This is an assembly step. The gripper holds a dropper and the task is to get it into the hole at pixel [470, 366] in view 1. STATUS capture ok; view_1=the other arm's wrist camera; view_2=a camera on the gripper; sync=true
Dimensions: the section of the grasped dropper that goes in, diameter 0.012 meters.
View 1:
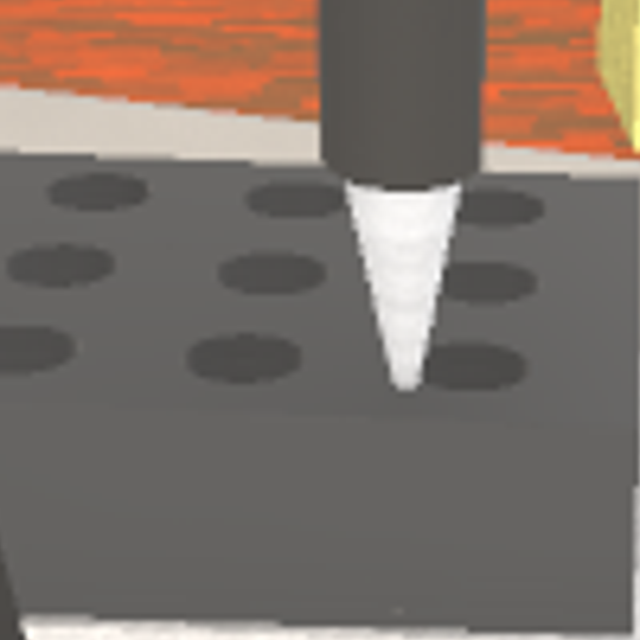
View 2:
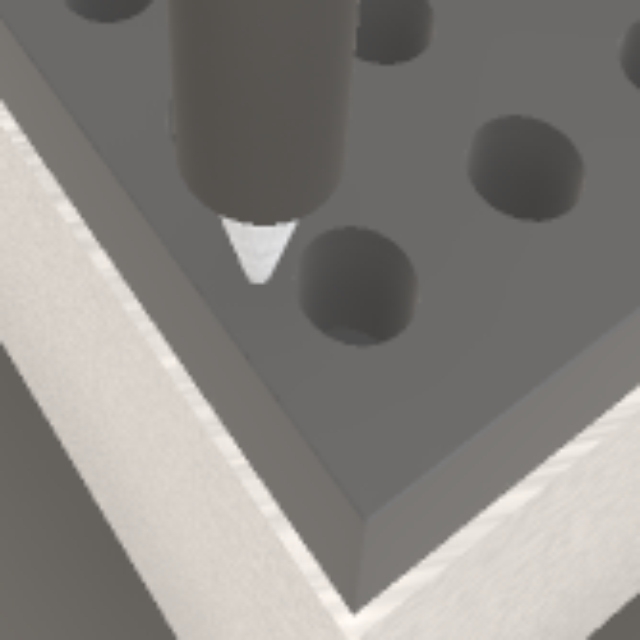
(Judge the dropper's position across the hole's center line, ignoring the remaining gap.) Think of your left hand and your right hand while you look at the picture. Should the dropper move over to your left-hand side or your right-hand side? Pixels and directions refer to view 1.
It should move over to the right-hand side.

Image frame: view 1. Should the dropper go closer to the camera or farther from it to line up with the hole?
Farther

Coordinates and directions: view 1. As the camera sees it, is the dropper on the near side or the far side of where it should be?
the near side

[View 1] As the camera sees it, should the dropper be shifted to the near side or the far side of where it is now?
the far side
